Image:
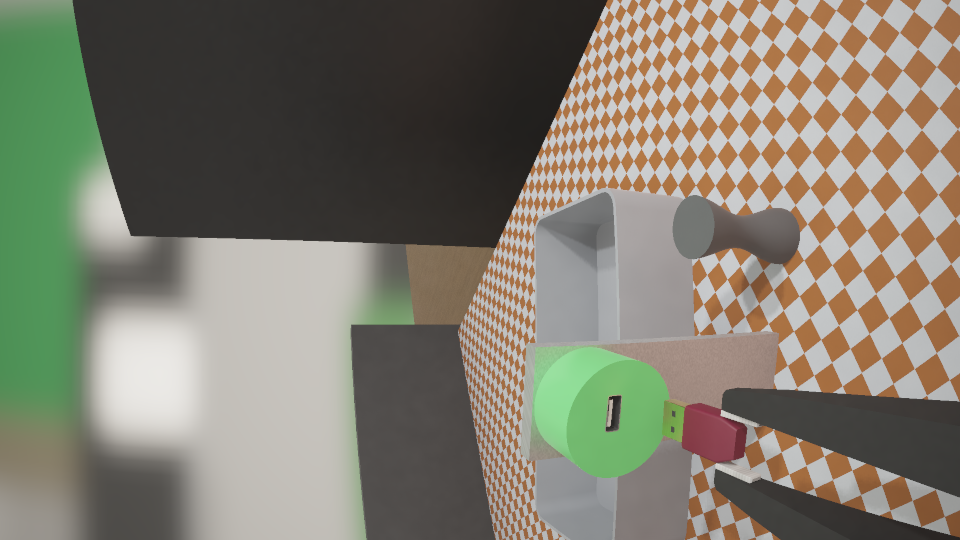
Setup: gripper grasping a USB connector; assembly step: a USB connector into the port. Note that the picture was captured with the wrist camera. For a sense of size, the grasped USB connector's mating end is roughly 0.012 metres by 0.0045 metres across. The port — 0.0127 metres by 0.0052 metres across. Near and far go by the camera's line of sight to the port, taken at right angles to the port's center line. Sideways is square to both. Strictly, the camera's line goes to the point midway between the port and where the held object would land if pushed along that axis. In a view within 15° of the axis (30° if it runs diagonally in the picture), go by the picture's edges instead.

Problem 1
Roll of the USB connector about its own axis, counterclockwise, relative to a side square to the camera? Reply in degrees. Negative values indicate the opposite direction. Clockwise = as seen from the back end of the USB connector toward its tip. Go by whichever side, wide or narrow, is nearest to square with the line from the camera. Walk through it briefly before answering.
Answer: Across its tip, its midline runs from (666, 433) to (669, 399)
Square to the camera, that would run from (661, 433) to (674, 399)
So it's rolled about 24° counterclockwise
Final answer: +24
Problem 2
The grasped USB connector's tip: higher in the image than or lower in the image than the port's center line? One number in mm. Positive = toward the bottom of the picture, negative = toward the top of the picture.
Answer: -6.9
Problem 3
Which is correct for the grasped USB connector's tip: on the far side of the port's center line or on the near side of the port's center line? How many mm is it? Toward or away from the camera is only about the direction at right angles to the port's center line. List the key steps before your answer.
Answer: Tip at (667, 416), port at (613, 413)
Gap along the axis ≈ 13.3 mm
Pushed straight in, it lands at (644, 406)
Its miss has a component of 25.0 px to the far side
Scale that way ≈ 2.19 px/mm
Offset = 25.0 / 2.19 = 11.4 mm
Final answer: 11.4 mm to the far side
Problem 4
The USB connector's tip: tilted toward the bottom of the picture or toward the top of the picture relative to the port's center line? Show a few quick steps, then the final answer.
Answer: Tip at (667, 416)
30 mm back along its center line: (730, 439)
If it were straight, that would be at (729, 443)
The difference has a component of 3.3 px toward the top of the picture
At about 3.48 px/mm, that's 3.3 / 3.48 = 0.9 mm
Its back end leans asin(0.9 / 30) = 2° that way, so its tip points toward the bottom of the picture
Final answer: Down
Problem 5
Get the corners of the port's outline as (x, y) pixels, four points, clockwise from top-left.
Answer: (608, 396), (621, 395), (618, 430), (605, 431)
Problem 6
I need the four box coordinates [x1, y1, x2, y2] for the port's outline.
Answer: [605, 395, 621, 431]
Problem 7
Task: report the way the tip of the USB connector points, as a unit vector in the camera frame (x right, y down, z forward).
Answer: [-0.31, 0.00, 0.95]
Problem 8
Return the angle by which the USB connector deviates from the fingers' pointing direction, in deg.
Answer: 0
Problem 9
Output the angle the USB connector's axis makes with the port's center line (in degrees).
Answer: 2
